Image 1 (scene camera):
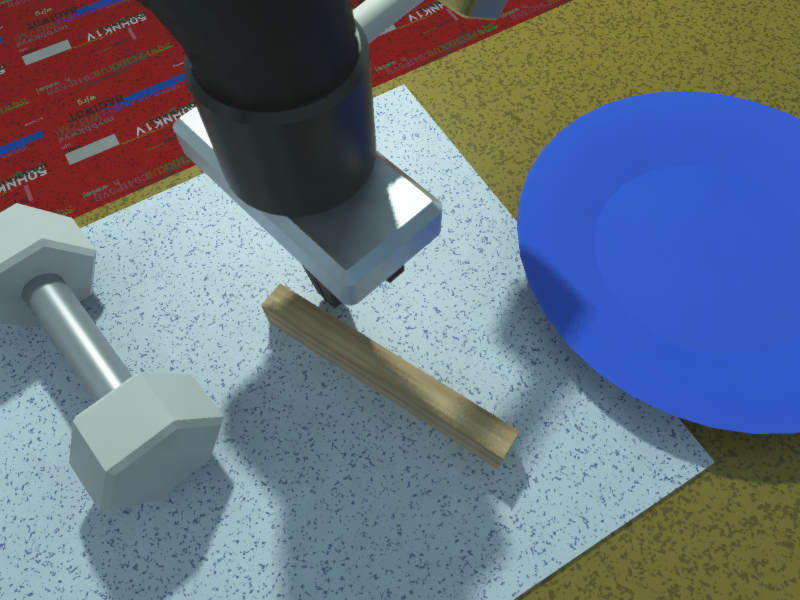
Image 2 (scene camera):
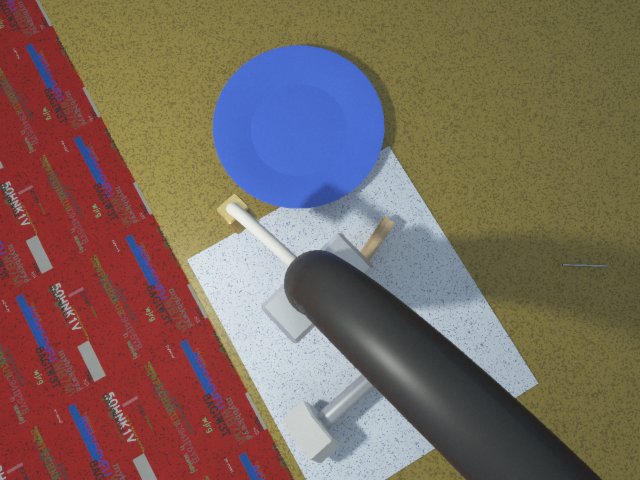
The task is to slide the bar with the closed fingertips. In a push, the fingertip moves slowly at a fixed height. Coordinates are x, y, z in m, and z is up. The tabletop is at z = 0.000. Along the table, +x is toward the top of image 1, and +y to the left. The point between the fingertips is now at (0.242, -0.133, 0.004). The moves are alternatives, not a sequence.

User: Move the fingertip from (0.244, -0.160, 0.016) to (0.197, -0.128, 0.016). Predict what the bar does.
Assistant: It slides, and turns counterclockwise by about 20° (seen from above).

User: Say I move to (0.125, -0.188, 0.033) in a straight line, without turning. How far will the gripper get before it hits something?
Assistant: About 0.018 m

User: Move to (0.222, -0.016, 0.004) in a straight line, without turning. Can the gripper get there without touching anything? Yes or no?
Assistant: No

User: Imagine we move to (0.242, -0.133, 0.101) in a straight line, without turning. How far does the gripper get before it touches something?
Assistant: All the way

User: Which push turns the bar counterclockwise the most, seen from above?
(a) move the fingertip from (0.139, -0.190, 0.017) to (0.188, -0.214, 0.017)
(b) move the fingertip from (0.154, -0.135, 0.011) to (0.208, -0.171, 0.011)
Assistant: (a)

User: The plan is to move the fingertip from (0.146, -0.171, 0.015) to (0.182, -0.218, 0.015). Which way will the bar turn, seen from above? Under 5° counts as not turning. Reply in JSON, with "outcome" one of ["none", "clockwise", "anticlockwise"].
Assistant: {"outcome": "anticlockwise"}

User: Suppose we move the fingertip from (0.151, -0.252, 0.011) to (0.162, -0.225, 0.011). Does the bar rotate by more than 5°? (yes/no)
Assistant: no

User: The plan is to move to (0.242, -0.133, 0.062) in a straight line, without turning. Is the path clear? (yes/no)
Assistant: yes

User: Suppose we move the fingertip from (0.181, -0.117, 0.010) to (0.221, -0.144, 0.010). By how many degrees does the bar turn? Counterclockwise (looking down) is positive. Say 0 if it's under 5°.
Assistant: -20

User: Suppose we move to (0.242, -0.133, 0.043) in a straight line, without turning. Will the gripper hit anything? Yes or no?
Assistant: No

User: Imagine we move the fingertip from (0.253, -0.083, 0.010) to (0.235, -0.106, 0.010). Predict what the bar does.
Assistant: It slides along with almost no turn.
